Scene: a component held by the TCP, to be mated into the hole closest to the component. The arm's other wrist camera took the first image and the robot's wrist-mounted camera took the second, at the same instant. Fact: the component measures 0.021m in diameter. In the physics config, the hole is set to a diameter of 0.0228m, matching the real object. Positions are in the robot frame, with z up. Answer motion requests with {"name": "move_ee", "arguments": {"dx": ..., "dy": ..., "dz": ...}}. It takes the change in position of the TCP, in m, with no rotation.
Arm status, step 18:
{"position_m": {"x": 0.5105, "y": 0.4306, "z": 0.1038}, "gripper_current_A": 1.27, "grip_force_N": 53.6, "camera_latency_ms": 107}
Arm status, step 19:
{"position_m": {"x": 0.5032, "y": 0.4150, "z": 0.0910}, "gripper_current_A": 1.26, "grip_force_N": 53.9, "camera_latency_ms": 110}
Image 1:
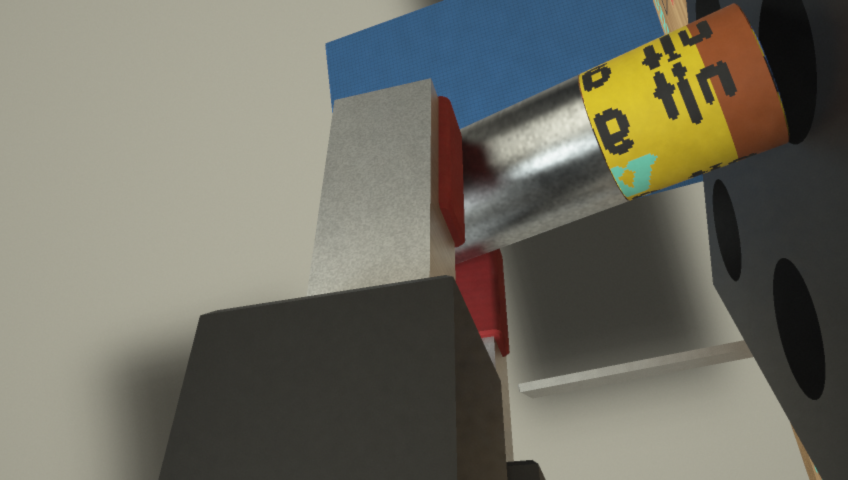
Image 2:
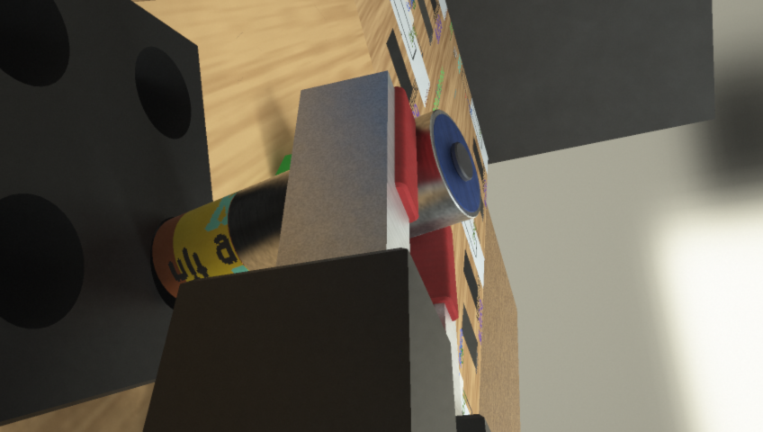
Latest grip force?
53.9 N

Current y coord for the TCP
0.4150 m

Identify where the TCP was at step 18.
{"x": 0.5105, "y": 0.4306, "z": 0.1038}

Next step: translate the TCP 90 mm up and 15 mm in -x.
{"name": "move_ee", "arguments": {"dx": -0.0150, "dy": 0.0000, "dz": 0.0900}}
